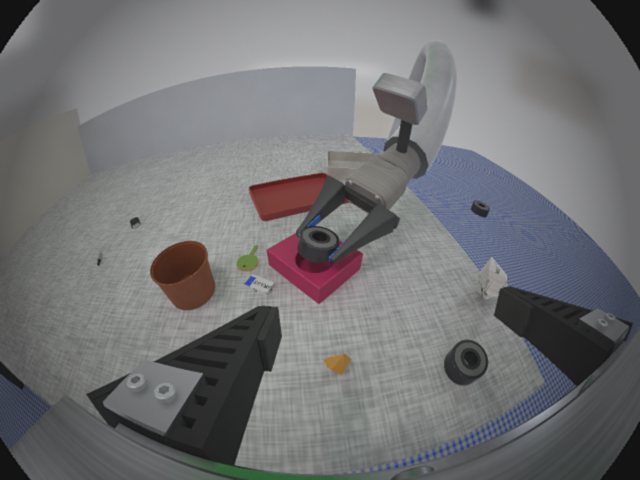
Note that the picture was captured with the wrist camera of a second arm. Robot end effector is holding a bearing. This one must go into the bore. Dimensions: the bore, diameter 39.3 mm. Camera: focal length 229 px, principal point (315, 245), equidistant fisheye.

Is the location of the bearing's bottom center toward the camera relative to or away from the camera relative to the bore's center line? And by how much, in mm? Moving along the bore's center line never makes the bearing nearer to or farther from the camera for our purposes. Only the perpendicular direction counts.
1.3 mm away

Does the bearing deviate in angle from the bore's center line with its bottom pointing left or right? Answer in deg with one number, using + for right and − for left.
-10

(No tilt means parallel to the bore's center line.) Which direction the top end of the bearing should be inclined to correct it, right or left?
It should be inclined to the left.

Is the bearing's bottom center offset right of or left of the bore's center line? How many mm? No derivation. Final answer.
2.0 mm right

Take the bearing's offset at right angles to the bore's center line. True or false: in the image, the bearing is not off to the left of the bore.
True

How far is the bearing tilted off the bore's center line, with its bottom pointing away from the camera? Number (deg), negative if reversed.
-2
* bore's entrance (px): (314, 258)
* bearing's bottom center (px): (316, 249)
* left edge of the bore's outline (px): (295, 258)
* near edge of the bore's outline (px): (314, 272)
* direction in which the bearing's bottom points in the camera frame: [-0.17, 0.79, 0.59]
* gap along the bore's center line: 10.6 mm
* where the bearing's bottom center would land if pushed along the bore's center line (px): (316, 257)
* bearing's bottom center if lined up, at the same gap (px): (314, 250)
